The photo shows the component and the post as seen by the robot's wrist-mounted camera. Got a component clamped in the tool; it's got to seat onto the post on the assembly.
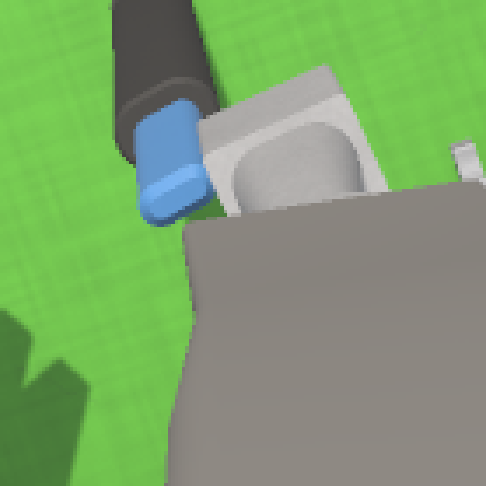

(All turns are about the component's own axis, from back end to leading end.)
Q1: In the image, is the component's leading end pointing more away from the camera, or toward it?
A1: away
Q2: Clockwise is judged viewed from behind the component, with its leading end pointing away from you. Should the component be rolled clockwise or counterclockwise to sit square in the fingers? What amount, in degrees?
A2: clockwise, 16.0 deg
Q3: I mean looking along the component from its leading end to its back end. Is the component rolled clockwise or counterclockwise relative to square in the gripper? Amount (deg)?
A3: clockwise, 16.0 deg
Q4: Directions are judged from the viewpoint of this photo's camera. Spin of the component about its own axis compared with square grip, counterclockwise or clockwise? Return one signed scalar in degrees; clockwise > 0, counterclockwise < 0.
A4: -16.0
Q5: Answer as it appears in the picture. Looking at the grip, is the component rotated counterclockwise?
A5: yes
